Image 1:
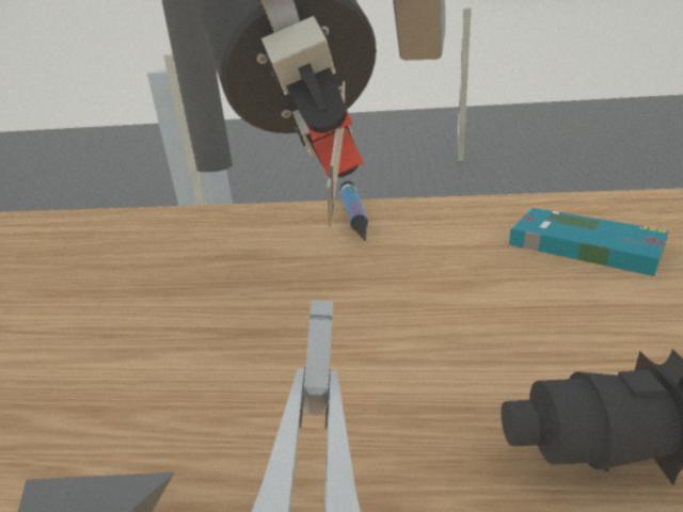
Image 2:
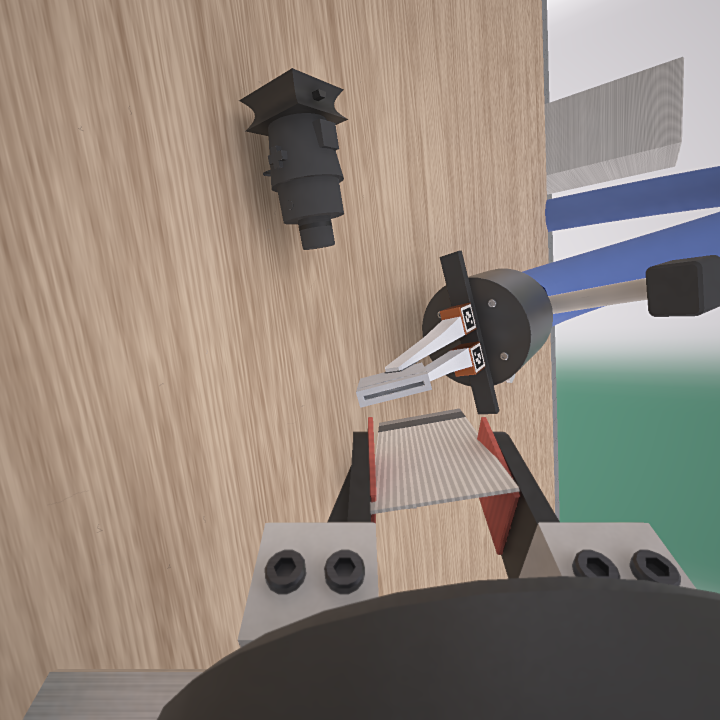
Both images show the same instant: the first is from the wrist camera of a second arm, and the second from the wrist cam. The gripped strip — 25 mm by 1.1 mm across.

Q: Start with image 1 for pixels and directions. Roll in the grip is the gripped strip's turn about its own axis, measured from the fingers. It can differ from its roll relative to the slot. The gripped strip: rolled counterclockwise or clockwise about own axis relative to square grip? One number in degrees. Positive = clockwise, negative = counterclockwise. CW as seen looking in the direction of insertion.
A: -12
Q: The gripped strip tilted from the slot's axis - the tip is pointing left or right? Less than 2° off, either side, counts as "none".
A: left
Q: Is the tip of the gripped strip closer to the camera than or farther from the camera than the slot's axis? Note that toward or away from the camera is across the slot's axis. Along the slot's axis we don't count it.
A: closer
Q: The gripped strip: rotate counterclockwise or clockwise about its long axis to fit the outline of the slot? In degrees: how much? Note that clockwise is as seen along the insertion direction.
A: counterclockwise, 4°
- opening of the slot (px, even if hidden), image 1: (321, 319)
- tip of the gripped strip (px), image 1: (329, 208)
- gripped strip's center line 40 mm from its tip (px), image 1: (339, 132)
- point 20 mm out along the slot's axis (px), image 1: (324, 268)
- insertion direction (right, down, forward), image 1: [-0.05, 0.86, -0.51]
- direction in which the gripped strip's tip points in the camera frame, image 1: [-0.10, 0.86, -0.51]
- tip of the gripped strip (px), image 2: (419, 417)
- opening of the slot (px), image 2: (393, 390)
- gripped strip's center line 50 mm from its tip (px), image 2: (437, 484)
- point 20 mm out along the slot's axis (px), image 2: (394, 403)
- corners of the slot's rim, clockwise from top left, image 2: (363, 396), (423, 381), (424, 385), (364, 400)
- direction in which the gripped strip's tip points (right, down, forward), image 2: [0.08, -0.10, 0.99]
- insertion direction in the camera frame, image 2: [0.07, -0.16, 0.99]
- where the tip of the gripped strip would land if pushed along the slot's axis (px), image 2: (410, 386)
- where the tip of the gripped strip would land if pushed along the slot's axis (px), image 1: (321, 310)
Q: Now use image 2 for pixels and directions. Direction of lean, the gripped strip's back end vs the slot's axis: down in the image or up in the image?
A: up
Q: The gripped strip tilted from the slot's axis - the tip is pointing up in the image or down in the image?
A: down
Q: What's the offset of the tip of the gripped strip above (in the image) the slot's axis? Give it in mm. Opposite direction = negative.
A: 2.0
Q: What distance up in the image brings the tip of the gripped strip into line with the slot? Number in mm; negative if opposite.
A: -2.0
